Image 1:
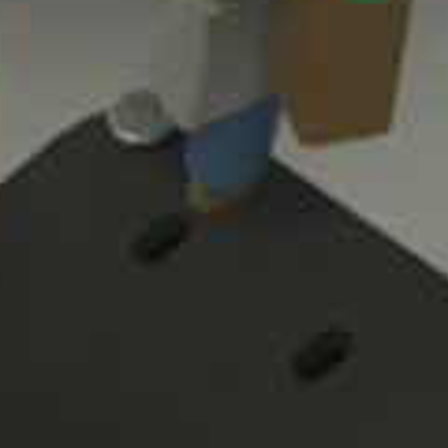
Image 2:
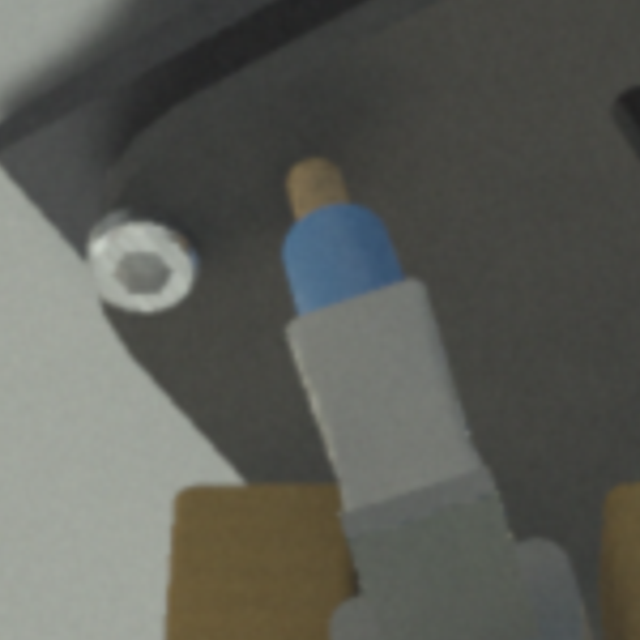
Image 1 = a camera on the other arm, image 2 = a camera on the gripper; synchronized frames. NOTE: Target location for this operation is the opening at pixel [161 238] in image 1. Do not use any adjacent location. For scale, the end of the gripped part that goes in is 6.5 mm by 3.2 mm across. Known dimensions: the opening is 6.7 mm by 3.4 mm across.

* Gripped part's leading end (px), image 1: (219, 191)
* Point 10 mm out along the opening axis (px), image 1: (158, 171)
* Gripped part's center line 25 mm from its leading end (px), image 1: (256, 41)
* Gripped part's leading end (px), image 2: (321, 202)
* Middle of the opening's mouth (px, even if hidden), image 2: (367, 272)
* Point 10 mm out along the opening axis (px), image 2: (371, 383)
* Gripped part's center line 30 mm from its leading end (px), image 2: (425, 523)
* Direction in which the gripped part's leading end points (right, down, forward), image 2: [-0.18, -0.69, 0.70]
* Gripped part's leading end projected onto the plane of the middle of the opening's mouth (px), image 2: (320, 188)
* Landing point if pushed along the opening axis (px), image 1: (219, 200)

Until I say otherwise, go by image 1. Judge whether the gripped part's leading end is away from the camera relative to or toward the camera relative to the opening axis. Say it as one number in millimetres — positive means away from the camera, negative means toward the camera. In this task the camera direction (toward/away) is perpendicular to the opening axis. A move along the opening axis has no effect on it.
+4.3

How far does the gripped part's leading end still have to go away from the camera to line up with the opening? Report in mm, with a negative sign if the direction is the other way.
-4.3

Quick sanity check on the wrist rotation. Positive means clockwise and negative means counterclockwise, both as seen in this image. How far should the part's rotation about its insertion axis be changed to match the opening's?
-17°

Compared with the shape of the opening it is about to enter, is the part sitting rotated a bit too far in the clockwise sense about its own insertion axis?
Yes

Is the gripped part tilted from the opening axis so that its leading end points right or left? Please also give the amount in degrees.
Left, 7 deg

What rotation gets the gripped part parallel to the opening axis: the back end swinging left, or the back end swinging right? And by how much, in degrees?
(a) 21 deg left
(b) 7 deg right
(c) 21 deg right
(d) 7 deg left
d

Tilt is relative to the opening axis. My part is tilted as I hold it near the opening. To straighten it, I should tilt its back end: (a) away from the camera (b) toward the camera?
a

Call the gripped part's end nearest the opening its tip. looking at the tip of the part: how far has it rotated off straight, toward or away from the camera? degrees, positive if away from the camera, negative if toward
+8°

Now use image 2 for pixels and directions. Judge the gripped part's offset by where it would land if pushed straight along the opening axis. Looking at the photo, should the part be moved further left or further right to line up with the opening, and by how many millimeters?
Further right, 2.6 mm

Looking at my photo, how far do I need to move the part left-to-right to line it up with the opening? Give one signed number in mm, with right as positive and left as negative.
+2.6 mm

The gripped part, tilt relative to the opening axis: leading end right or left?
Left
